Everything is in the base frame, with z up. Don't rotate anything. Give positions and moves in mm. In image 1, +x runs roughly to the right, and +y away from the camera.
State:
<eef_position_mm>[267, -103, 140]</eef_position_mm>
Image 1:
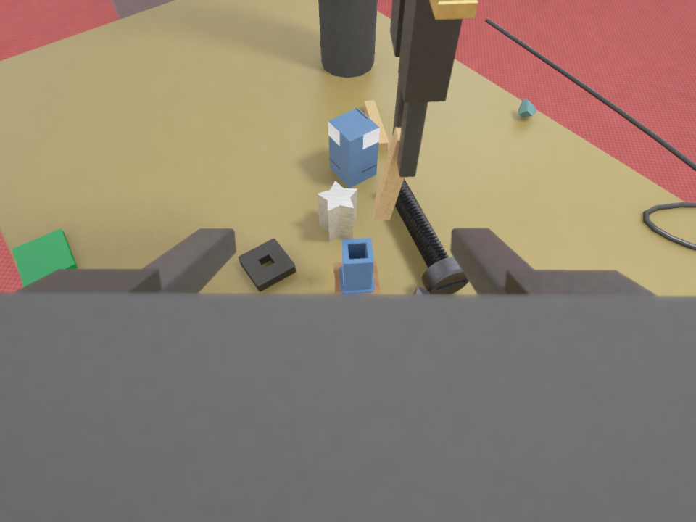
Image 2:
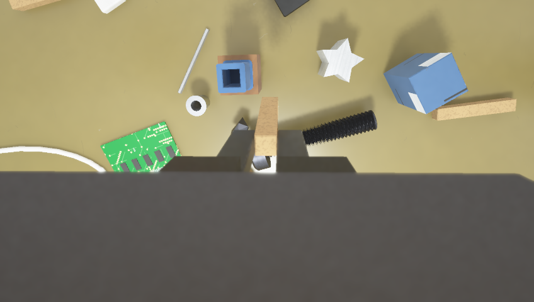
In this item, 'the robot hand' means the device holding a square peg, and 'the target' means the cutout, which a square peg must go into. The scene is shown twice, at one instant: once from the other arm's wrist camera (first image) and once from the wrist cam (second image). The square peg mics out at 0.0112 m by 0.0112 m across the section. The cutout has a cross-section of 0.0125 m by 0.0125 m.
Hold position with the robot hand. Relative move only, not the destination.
[0, 0, 0]

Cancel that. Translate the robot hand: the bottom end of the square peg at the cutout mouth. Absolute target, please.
[251, -132, 136]
